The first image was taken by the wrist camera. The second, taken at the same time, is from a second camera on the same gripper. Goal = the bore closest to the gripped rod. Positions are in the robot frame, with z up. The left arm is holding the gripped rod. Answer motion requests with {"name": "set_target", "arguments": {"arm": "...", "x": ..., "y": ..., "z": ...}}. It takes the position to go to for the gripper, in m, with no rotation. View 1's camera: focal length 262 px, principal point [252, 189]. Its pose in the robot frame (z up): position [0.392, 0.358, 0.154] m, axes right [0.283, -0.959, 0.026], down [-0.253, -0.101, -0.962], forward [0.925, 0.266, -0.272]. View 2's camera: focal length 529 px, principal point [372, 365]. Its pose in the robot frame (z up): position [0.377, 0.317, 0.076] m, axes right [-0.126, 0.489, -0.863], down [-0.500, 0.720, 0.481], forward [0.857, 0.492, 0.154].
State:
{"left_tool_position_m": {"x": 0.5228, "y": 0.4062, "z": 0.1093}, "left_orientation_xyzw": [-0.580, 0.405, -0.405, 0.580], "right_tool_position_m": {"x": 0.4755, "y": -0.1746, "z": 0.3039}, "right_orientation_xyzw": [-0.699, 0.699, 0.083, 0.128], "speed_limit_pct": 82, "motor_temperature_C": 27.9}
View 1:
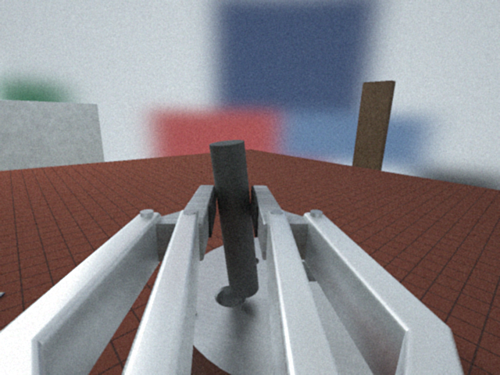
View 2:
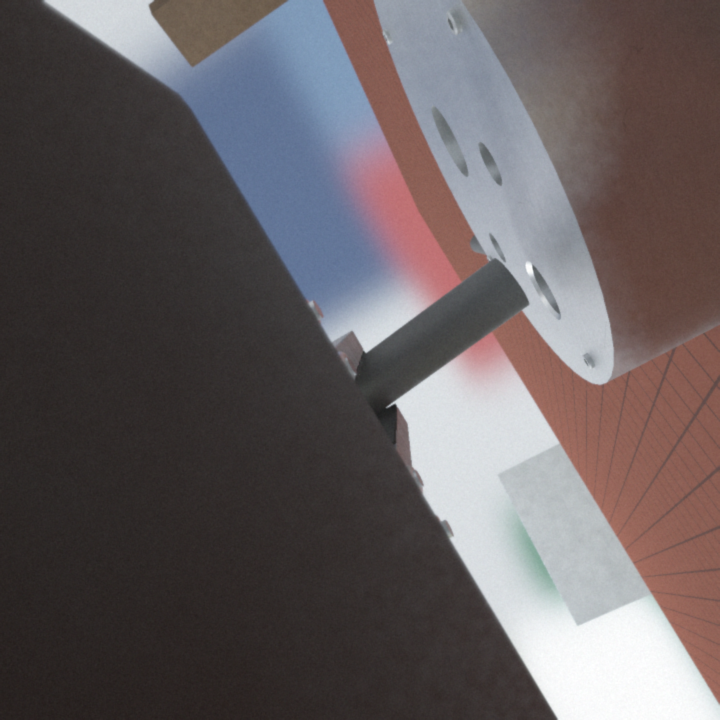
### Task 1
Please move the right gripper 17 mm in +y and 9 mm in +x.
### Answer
{"name": "set_target", "arguments": {"arm": "right", "x": 0.4845, "y": -0.1576, "z": 0.3039}}
